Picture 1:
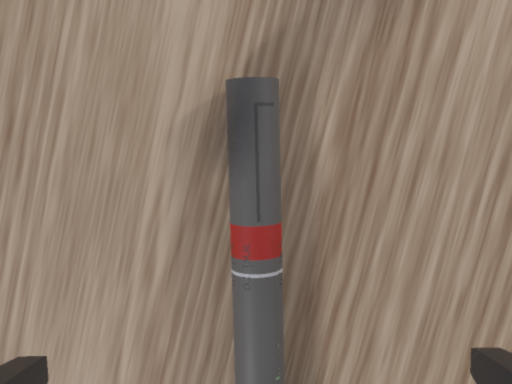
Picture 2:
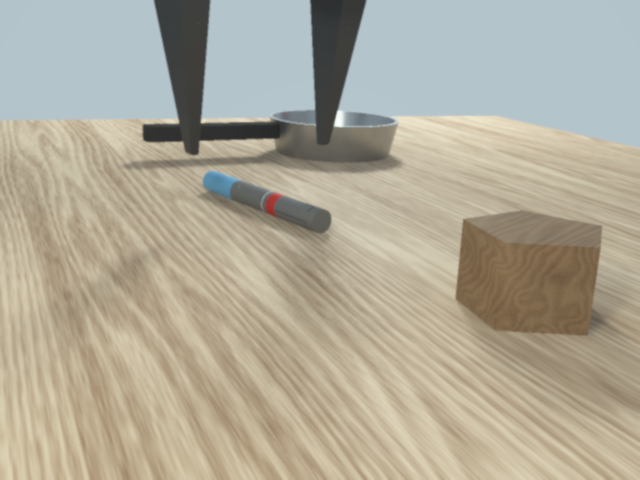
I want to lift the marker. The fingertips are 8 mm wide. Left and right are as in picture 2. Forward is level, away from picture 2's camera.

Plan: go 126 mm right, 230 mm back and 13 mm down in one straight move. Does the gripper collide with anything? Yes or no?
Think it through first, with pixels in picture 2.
Path of the gripper's tip: [261, 149] to [518, 281]
Height above the table: 44 mm to 31 mm
After 203 mm, a finger hits the pentagonal wooden block at [513, 211].
Answer: Yes
